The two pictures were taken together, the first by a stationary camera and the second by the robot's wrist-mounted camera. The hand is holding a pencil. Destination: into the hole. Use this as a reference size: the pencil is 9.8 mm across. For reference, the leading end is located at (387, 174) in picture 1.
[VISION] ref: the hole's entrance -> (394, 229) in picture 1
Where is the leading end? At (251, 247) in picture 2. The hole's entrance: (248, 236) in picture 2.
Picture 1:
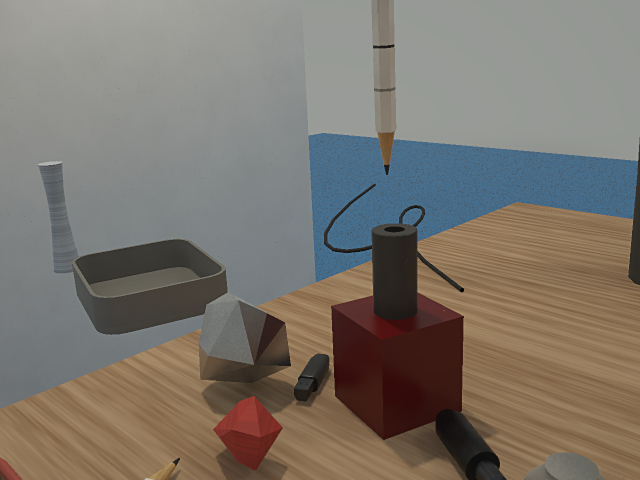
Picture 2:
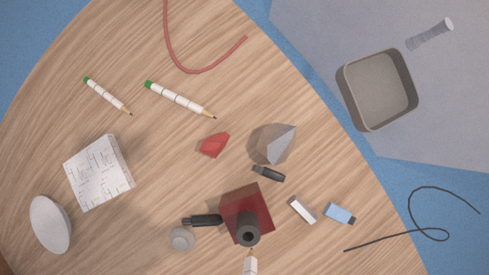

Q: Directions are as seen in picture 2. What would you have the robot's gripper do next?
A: Tilt the pencil's tail end 4° to the right, pivoting on its leading end. Move the pencil 2.2 mm to the left and 2.7 mm away from the viewer. Then push it straight in.
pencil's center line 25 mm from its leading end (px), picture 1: (385, 122)
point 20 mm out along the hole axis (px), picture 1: (393, 189)
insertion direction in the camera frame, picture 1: [0.05, 0.96, 0.29]
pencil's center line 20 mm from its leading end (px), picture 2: (250, 260)
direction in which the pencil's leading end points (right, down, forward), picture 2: [0.06, 0.02, 1.00]
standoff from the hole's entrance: 26.8 mm
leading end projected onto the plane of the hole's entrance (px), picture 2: (250, 233)
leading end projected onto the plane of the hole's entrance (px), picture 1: (387, 228)

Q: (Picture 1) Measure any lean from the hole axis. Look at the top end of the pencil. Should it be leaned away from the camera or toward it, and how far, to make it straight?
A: Away from the camera, 4 degrees

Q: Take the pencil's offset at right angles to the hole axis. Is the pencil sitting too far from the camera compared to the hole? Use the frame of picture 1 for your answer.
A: Yes
